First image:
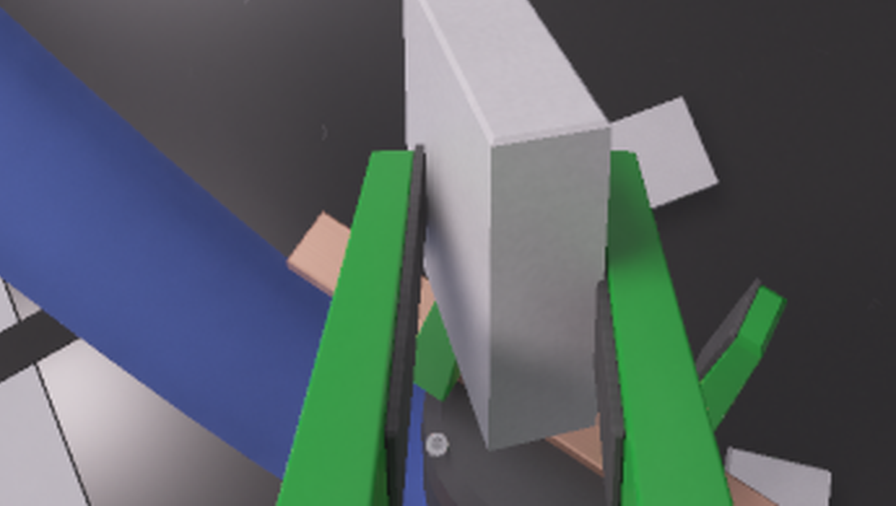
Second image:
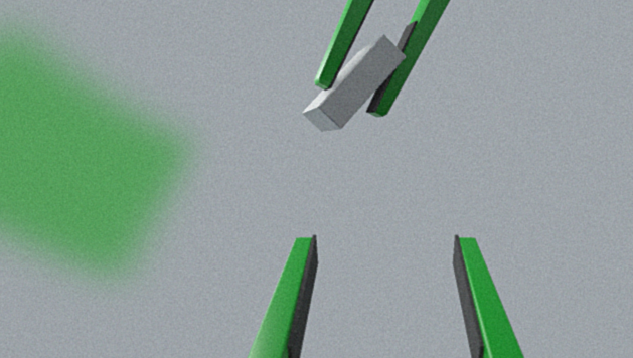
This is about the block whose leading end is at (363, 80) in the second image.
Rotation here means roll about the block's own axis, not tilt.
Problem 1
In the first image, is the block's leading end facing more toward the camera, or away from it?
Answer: away

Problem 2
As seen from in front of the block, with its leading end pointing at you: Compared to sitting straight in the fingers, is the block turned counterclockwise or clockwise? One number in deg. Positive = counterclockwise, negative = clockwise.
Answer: -17
